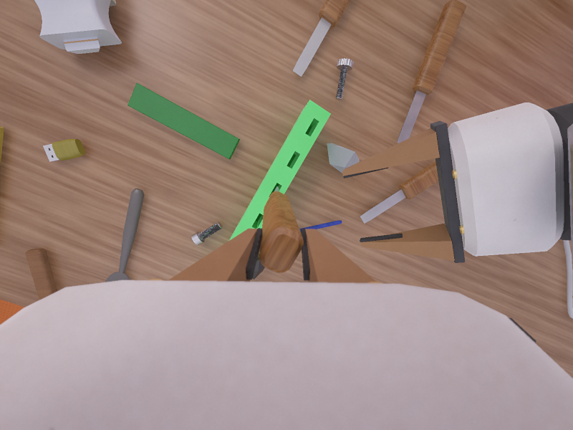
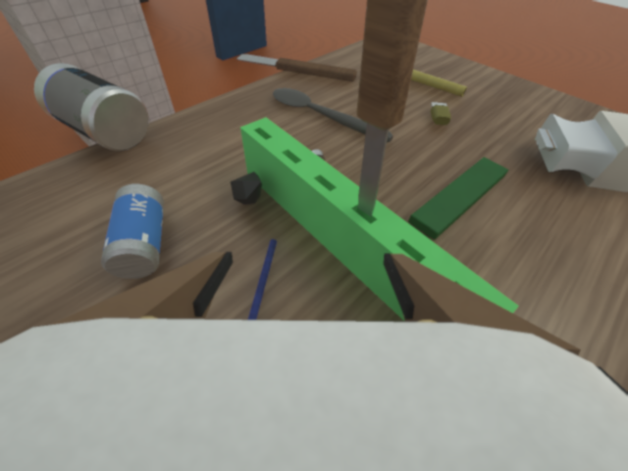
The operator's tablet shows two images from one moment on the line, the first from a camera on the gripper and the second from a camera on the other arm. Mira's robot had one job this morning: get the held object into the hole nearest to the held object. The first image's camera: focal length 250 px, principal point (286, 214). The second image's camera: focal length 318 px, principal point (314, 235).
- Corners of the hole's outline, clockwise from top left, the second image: (350, 208), (357, 203), (377, 219), (370, 224)

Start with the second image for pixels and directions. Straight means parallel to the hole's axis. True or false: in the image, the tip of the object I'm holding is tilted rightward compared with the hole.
True

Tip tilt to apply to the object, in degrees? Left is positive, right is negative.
+3°
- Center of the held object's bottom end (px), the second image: (364, 212)
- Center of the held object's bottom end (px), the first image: (274, 191)
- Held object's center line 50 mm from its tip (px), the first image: (276, 204)
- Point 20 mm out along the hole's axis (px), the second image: (371, 184)
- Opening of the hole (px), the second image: (364, 213)
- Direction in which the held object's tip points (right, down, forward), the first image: [-0.06, -0.26, 0.96]
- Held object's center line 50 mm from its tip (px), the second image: (378, 120)
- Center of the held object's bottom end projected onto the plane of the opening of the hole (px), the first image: (274, 191)
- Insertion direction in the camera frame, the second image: [-0.04, 0.63, 0.77]
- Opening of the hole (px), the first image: (275, 191)

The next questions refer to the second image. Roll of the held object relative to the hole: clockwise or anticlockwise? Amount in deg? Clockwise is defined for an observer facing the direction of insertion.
Anticlockwise, 2 degrees

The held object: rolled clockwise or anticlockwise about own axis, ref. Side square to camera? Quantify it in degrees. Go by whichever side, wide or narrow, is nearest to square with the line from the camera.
Clockwise, 35 degrees

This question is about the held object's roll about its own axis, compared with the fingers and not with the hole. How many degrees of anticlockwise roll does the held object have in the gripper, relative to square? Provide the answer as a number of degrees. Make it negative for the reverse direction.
-28
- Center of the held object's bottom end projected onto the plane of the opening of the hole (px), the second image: (364, 213)

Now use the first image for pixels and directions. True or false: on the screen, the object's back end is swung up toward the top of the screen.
False

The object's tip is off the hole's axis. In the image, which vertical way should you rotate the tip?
Down
